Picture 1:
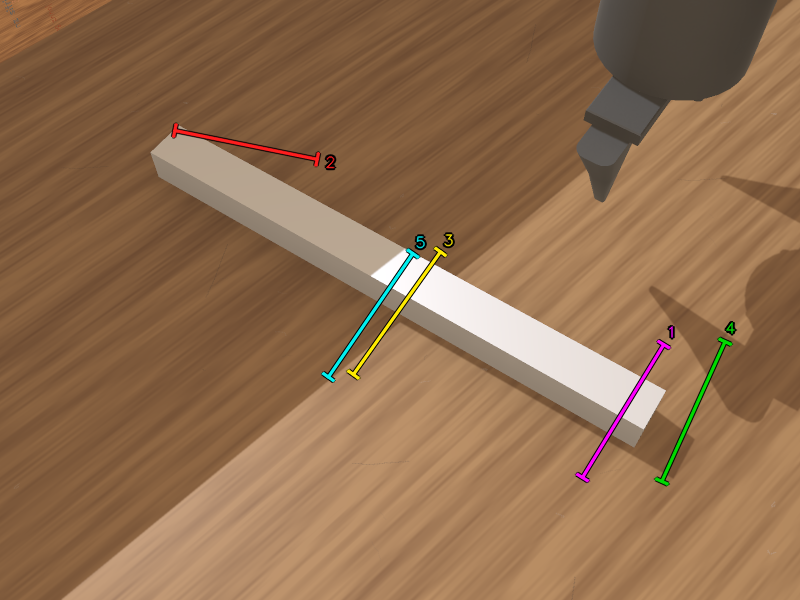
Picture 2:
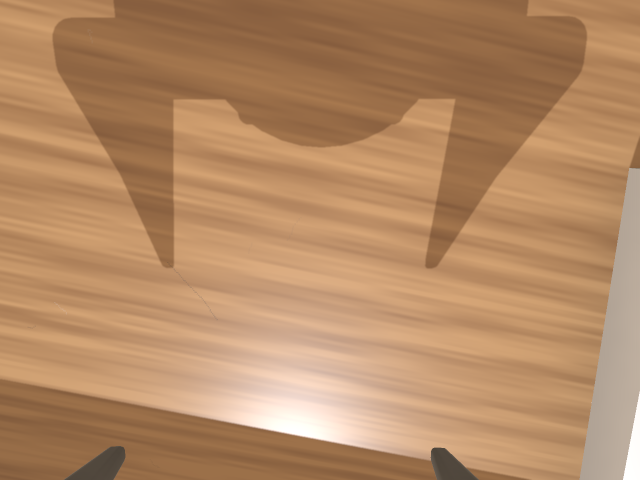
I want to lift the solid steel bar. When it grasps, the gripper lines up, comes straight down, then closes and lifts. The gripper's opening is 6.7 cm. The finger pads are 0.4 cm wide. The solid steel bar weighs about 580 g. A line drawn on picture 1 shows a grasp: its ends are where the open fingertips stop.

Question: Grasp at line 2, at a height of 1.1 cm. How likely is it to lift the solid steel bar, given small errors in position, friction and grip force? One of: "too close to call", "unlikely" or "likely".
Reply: unlikely
